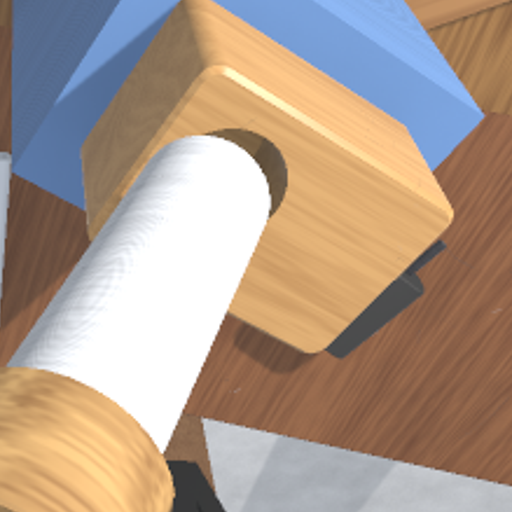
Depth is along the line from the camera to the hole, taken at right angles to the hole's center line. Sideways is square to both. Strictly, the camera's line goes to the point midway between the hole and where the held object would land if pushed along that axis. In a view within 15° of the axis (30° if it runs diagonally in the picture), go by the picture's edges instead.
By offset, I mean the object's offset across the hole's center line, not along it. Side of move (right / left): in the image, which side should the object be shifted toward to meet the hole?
Right
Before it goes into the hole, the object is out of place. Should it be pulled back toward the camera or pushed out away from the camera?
Pushed out
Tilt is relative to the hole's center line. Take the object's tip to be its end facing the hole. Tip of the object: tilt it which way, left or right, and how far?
19° to the left
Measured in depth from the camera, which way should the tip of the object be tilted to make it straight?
Toward the camera
